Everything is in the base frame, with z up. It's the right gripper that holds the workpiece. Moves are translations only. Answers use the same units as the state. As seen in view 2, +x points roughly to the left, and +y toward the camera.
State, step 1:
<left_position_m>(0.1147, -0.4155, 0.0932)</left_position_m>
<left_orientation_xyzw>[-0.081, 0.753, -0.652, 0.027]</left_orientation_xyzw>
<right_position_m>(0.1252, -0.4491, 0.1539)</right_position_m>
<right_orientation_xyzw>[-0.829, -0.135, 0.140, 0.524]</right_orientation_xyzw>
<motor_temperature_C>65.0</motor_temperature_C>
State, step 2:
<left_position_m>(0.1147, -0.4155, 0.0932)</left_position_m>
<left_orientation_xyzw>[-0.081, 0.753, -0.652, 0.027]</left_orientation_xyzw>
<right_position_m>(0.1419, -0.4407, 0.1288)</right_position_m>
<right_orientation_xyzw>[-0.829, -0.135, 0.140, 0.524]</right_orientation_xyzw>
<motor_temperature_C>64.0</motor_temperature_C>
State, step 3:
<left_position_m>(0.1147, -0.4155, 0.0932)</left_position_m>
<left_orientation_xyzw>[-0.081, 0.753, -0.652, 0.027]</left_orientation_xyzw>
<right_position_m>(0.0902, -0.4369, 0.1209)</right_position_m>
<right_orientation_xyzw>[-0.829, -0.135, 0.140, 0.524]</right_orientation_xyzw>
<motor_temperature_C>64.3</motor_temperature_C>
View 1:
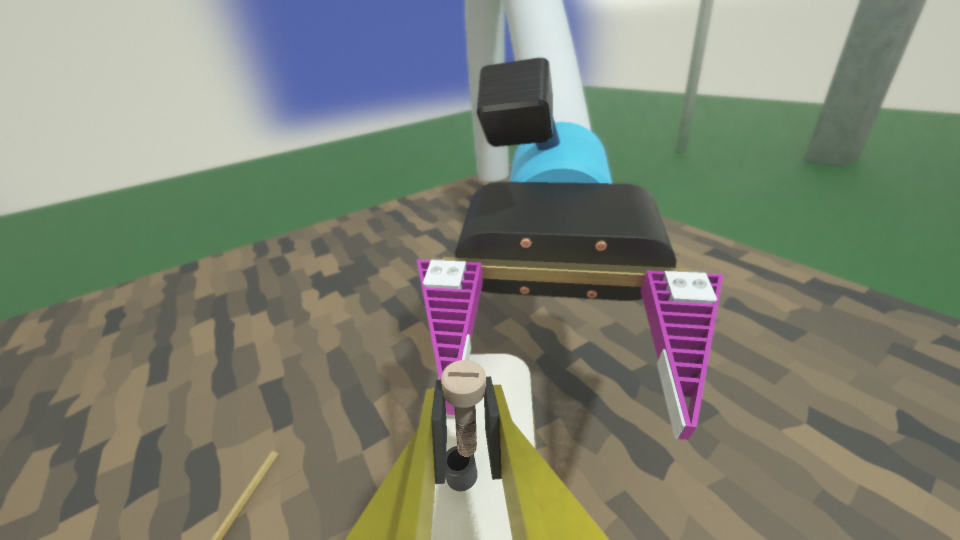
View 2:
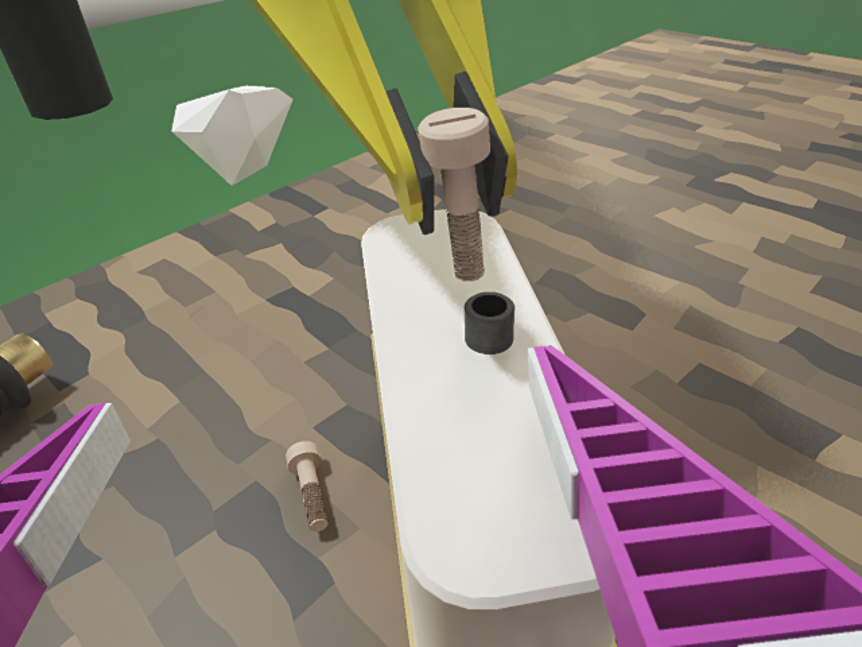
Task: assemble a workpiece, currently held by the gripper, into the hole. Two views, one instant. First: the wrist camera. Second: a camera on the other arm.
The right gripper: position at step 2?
(0.1419, -0.4407, 0.1288)
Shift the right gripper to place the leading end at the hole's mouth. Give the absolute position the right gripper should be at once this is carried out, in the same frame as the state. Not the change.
(0.0863, -0.4368, 0.1131)
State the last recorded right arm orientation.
[-0.829, -0.135, 0.140, 0.524]
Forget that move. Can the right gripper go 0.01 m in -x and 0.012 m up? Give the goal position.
(0.0802, -0.4369, 0.1329)
